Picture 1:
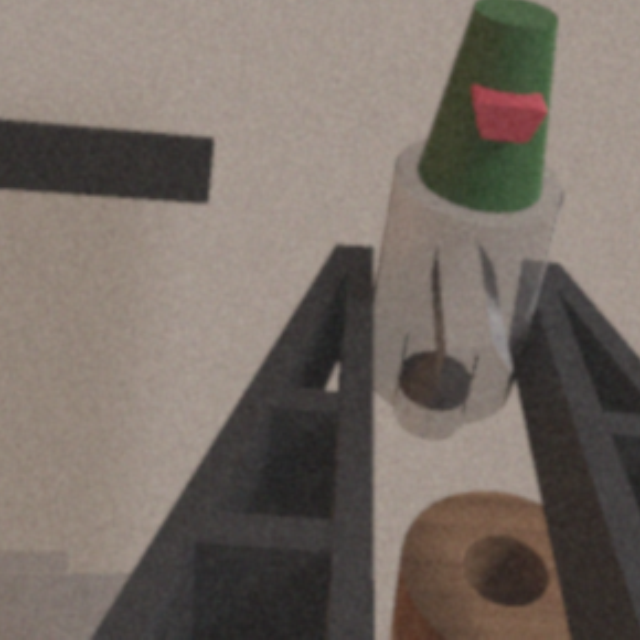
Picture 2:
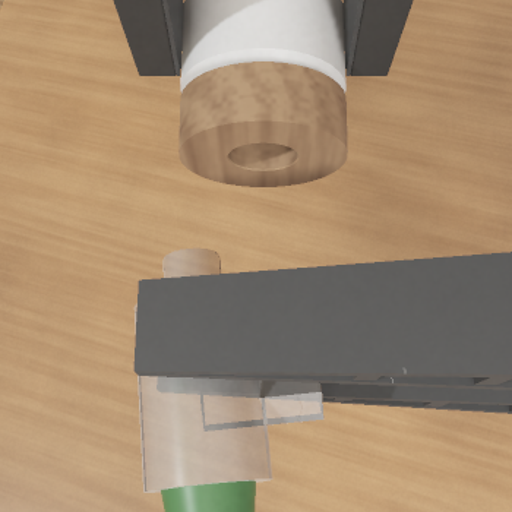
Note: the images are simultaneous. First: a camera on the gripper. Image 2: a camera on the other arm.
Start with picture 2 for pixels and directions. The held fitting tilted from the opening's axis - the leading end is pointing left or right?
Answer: left
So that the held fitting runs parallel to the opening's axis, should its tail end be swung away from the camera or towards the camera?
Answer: away
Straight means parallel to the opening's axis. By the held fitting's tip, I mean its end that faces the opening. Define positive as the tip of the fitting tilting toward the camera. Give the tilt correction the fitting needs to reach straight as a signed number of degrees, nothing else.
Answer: 3
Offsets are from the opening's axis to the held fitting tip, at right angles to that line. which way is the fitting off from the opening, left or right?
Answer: left
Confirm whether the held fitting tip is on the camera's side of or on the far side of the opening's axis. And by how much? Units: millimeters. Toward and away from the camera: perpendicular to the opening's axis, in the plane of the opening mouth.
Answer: 9.8 mm to the far side
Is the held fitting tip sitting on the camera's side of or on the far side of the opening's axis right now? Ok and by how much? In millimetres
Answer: 9.8 mm to the far side
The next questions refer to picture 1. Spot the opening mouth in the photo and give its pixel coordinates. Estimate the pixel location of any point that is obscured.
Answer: x=504, y=568
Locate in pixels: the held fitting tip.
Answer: x=427, y=413
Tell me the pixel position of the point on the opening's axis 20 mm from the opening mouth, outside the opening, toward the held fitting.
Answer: x=533, y=420
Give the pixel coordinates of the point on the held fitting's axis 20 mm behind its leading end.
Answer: x=458, y=273
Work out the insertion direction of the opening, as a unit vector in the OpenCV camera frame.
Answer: [-0.09, 0.93, 0.36]
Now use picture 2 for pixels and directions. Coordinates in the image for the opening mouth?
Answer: x=263, y=157
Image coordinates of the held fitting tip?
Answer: x=191, y=257
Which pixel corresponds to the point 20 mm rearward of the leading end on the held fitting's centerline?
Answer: x=201, y=396
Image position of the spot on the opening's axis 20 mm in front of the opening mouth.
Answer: x=263, y=301
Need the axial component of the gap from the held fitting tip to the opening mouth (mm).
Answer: 11.5
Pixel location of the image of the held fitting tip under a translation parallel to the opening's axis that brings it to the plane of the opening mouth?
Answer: x=193, y=182
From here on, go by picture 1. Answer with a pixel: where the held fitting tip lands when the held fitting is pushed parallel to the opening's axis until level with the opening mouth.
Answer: x=416, y=491
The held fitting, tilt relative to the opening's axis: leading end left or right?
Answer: left
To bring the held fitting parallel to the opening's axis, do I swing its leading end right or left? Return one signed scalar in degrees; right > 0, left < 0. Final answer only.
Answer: 4
